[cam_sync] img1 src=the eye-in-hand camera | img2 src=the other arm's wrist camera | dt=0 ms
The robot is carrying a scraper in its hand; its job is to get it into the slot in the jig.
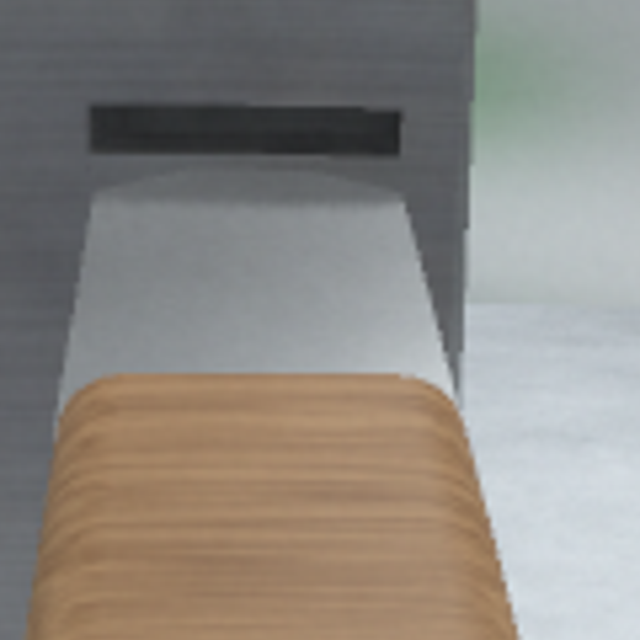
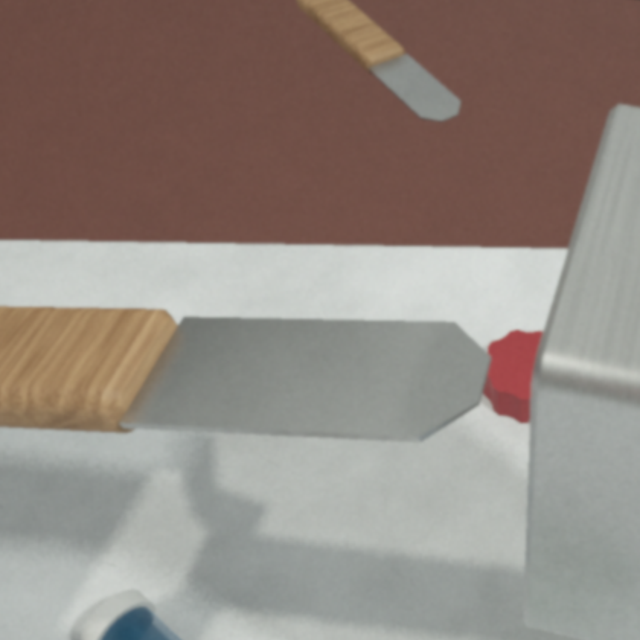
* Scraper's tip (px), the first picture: (246, 173)
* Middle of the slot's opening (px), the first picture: (244, 129)
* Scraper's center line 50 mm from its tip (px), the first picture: (256, 384)
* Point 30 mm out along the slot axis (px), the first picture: (226, 152)
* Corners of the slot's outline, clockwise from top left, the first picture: (89, 104), (401, 109), (400, 158), (89, 153)
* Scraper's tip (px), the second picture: (485, 380)
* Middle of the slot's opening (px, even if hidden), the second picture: (555, 379)
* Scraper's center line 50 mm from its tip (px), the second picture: (211, 371)
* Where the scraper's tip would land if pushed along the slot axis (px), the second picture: (553, 394)
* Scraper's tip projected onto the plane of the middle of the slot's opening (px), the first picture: (252, 163)
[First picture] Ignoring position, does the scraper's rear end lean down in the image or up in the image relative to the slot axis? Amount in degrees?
Down, 11.2 degrees
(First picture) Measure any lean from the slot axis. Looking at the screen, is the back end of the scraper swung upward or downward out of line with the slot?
downward
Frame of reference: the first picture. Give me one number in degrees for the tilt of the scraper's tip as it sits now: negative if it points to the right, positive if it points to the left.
+3.2°
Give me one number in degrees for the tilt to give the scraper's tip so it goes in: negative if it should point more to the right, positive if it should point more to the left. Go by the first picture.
-3.2°
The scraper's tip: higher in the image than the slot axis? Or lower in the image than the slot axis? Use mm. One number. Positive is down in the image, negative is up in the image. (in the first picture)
3.1
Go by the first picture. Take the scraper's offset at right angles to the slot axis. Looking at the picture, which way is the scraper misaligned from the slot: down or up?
Down
